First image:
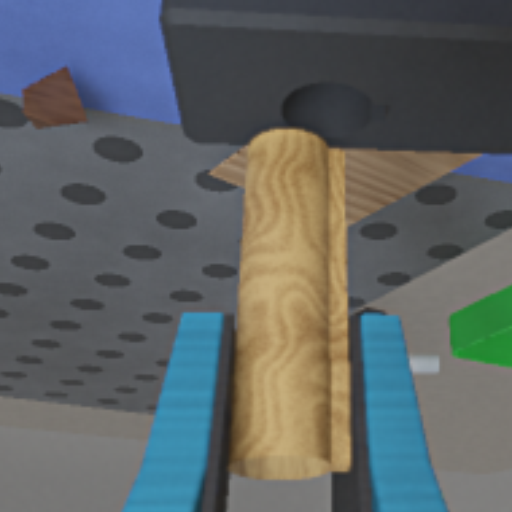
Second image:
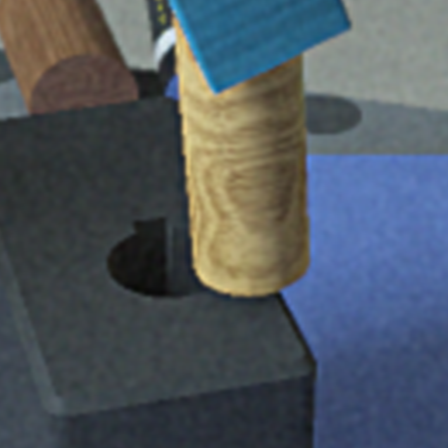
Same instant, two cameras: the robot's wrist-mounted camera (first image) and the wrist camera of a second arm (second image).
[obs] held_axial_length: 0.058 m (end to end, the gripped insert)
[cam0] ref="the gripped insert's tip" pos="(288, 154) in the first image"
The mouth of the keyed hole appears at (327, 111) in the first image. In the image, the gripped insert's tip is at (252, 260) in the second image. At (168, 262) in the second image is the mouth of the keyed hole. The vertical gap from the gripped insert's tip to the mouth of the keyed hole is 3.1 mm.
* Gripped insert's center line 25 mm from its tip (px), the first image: (285, 273)
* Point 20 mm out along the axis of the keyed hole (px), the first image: (327, 210)
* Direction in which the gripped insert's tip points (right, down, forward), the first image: [-0.04, -0.87, 0.50]
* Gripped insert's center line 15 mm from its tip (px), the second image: (246, 165)
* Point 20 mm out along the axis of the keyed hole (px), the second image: (166, 134)
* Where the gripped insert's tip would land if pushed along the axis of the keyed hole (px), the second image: (252, 279)
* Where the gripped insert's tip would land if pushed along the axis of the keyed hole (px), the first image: (289, 141)
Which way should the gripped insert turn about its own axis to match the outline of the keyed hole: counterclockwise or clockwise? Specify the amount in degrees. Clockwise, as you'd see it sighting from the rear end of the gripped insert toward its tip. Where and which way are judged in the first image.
0.0 degrees
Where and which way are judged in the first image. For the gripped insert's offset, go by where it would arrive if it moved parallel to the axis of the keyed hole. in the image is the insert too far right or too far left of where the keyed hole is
too far left
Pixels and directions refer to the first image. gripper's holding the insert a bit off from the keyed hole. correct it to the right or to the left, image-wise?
to the right
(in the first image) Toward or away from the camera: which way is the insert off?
Away from the camera
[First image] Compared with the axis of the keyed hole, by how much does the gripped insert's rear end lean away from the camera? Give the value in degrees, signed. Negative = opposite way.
-3.8
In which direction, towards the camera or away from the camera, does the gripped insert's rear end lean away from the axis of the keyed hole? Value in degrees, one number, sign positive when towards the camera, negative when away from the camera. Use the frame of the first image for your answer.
3.8
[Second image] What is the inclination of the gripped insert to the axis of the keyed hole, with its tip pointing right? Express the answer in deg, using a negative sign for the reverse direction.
3.7
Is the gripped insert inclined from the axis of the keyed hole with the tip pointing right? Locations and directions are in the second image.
Yes
